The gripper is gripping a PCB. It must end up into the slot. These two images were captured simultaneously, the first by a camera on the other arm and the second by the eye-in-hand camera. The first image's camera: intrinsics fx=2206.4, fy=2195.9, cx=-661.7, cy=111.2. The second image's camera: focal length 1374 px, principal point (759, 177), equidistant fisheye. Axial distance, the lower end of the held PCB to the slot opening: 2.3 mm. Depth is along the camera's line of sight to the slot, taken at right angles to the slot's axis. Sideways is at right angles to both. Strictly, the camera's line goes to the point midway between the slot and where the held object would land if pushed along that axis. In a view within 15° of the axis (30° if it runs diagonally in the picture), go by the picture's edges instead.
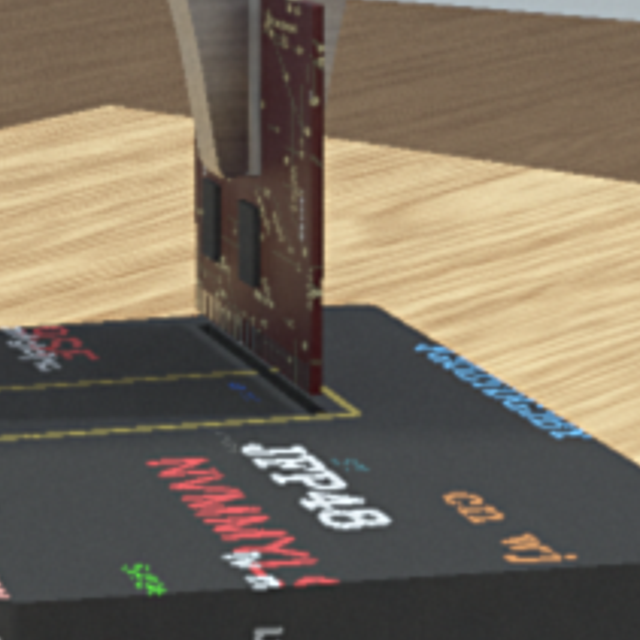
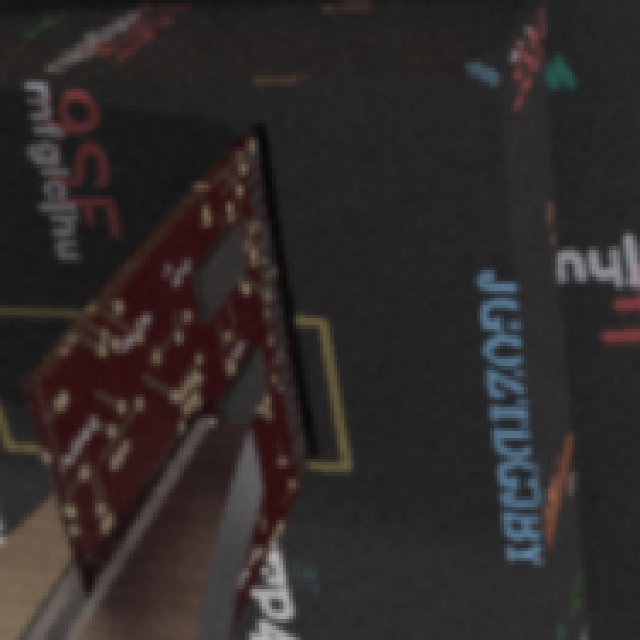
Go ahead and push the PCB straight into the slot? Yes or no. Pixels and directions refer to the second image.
Yes. It's lined up and straight, so push it straight in.
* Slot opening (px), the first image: (256, 365)
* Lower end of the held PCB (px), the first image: (255, 350)
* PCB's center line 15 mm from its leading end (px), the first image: (254, 244)
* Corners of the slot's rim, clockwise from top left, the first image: (193, 324), (209, 323), (328, 413), (310, 414)
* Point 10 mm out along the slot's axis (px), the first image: (256, 295)
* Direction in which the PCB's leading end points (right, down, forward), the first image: [0.08, 0.98, 0.18]
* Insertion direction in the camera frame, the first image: [0.08, 0.98, 0.18]
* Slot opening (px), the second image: (283, 301)
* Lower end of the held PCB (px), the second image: (275, 310)
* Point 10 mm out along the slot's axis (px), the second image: (255, 345)
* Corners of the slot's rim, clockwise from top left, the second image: (247, 123), (267, 123), (320, 459), (302, 458)
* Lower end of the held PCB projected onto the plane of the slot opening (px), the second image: (281, 301)
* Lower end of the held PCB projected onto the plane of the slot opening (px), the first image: (255, 366)
